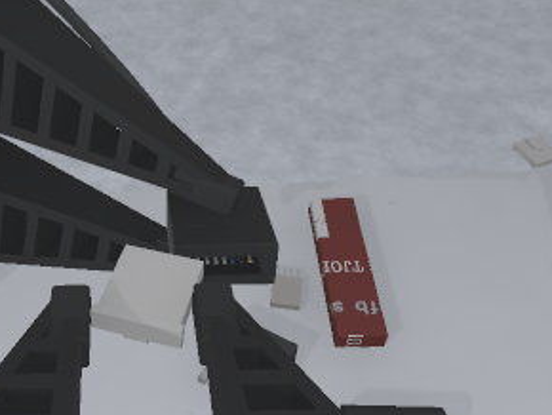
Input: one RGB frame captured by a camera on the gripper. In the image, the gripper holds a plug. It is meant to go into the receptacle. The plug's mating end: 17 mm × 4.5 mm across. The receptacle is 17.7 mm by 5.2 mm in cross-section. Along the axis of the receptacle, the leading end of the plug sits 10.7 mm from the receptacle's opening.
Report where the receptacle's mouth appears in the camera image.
x=225, y=266
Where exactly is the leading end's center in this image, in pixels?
x=164, y=259
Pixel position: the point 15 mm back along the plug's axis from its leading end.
x=142, y=311
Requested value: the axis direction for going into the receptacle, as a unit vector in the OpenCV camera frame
[-0.03, -0.54, 0.84]
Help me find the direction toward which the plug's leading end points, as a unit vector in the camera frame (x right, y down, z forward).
[0.32, -0.68, 0.66]
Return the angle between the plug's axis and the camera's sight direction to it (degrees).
49°
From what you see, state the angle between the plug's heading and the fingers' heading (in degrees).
23°
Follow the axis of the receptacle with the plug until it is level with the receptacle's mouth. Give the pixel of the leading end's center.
x=162, y=232
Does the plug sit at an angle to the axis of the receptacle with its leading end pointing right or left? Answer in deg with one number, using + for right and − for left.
22
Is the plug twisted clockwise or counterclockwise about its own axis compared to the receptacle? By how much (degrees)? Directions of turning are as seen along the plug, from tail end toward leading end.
clockwise, 1°
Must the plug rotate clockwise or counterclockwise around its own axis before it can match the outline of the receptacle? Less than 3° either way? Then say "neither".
neither
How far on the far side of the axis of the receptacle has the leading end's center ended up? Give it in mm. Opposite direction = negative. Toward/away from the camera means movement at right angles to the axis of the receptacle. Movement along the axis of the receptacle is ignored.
-12
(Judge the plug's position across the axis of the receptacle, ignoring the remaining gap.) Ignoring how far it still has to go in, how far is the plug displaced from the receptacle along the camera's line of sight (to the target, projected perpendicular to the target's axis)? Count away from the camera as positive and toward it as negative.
-12 mm
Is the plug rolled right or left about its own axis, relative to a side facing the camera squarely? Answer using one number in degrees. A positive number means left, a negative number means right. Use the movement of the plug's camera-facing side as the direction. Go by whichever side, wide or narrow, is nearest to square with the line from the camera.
16
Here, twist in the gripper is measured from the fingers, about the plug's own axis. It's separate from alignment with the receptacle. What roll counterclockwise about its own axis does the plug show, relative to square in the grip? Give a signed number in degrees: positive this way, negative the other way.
2
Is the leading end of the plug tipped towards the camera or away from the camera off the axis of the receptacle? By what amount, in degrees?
towards, 9°
